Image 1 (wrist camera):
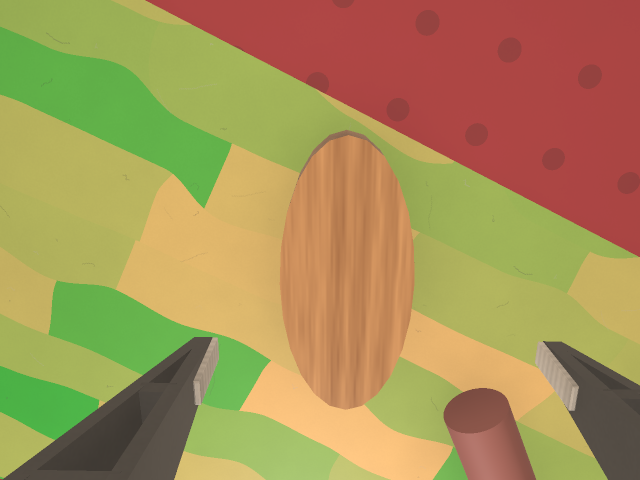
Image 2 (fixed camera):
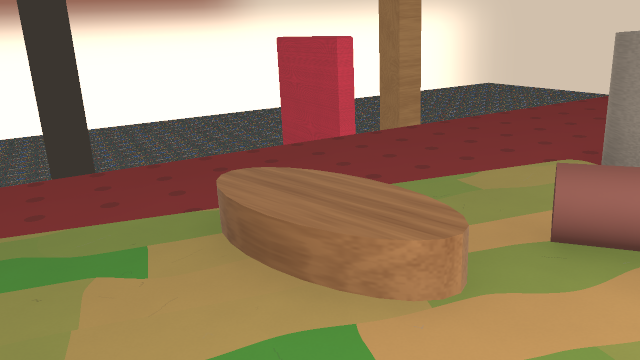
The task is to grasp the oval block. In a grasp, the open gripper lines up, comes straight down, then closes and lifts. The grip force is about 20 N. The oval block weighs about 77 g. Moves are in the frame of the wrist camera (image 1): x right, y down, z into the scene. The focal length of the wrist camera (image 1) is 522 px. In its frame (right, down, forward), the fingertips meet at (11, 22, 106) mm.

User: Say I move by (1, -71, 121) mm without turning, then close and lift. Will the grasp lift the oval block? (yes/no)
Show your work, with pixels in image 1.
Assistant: Open fingertips: (275, 128) and (423, 129)
Their height above the table: 3 mm
Way in: clear.
The fingers overlap it by 18 mm from their tips.
They meet a corner or a slope.
That's too steep for friction to hold.
Answer: no
